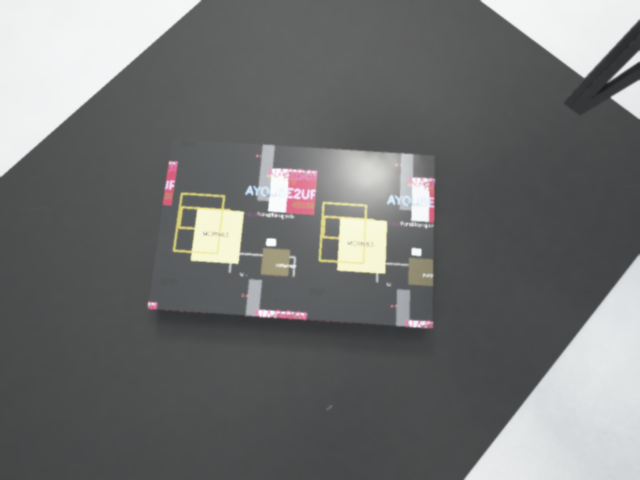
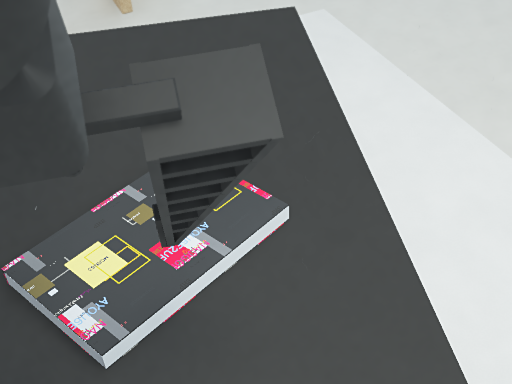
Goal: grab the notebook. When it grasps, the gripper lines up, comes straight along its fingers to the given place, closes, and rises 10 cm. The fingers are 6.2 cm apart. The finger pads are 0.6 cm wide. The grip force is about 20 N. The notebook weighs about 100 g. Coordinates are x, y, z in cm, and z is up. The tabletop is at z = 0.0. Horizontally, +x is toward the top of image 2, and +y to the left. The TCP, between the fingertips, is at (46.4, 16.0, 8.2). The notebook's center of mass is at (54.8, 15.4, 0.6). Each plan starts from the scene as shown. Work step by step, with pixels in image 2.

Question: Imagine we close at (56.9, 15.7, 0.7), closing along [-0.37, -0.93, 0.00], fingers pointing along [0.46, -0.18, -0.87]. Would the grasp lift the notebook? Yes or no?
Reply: Open fingertips: (102, 203) and (198, 226)
Their height above the table: 0.7 cm
Way in: a finger hits the notebook at (202, 230).
Answer: No

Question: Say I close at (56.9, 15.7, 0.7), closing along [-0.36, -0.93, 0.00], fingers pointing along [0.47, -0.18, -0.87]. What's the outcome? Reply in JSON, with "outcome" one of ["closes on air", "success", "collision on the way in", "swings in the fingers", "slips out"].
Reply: Open fingertips: (102, 205) and (198, 227)
Their height above the table: 0.7 cm
Way in: a finger hits the notebook at (202, 230).
Answer: {"outcome": "collision on the way in"}
